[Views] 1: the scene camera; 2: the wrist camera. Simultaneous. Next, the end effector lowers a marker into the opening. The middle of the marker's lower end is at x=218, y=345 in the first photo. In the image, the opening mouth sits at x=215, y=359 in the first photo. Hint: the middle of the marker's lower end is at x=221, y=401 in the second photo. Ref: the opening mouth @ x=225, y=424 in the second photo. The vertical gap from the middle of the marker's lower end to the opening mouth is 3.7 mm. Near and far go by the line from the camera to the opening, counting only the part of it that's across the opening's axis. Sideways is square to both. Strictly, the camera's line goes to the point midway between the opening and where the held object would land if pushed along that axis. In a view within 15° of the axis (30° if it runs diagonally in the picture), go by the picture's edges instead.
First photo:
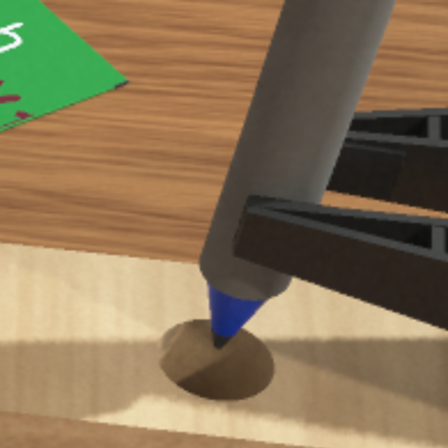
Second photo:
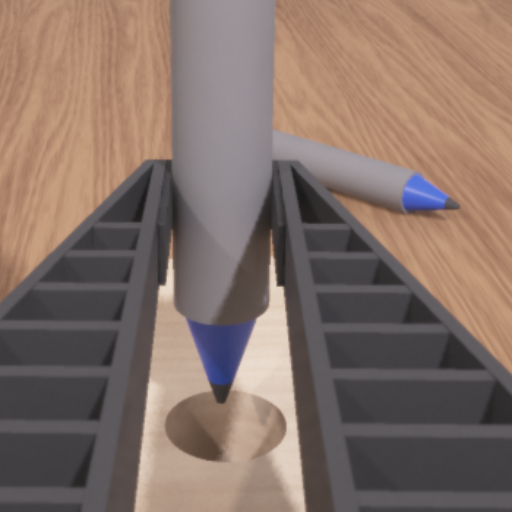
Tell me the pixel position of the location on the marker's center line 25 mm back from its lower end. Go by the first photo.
x=259, y=228

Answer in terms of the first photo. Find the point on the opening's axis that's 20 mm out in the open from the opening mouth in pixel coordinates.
x=247, y=267

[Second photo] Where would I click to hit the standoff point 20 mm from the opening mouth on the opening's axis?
x=226, y=305

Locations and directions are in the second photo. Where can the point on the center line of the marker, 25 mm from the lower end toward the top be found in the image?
x=221, y=249

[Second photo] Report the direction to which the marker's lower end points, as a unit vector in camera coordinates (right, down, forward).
[0.00, 0.95, 0.31]

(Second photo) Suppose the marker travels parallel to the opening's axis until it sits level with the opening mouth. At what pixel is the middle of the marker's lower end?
x=220, y=422

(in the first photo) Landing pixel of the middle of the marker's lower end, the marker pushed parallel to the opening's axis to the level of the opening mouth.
x=212, y=362

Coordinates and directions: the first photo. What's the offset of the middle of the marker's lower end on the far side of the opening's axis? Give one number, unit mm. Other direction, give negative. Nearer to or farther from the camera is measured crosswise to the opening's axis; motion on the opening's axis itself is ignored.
-0.8

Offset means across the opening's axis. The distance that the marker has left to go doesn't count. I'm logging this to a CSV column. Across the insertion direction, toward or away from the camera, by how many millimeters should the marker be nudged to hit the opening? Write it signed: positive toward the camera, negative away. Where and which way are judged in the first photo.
-0.8
